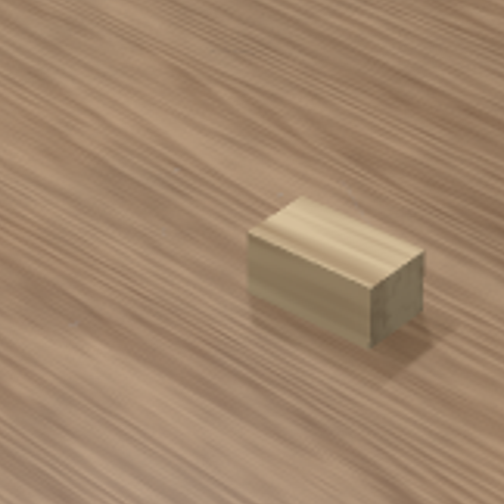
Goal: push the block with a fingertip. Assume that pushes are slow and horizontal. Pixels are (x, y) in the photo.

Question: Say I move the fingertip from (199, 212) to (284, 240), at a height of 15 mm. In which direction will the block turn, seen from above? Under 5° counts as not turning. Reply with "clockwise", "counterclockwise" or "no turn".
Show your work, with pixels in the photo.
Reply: In the photo, it goes mostly right.
The center of mass is at (335, 271). Projected to the push's height, it's at (335, 256).
The push's line passes through the center of mass.
Pushing right, through the center of mass, slides it with almost no turn.
Answer: no turn
